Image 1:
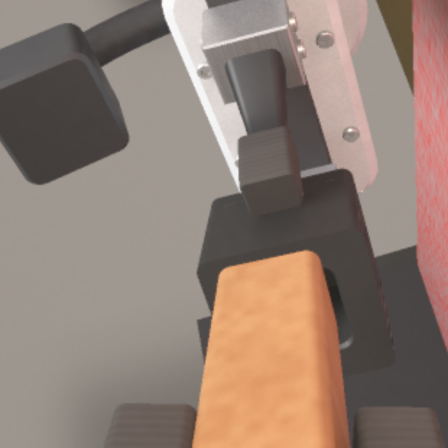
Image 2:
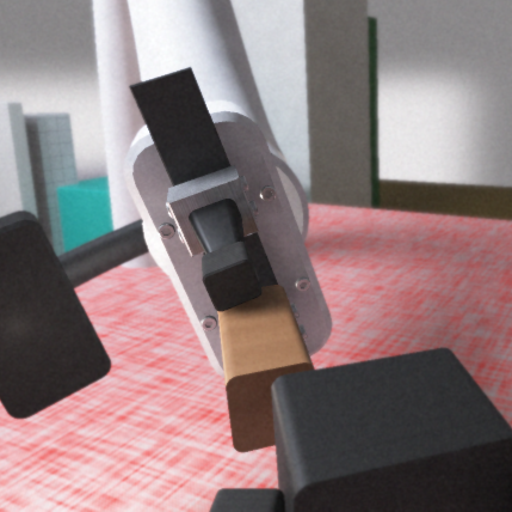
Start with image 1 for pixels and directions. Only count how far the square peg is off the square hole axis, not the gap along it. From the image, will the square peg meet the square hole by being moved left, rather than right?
No

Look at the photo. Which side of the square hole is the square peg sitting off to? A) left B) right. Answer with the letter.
A

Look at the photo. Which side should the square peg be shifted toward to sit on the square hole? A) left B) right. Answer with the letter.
B

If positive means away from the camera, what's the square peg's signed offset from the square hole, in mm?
-14.1 mm

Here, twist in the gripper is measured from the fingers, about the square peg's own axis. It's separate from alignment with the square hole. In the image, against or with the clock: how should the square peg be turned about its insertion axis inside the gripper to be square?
with the clock
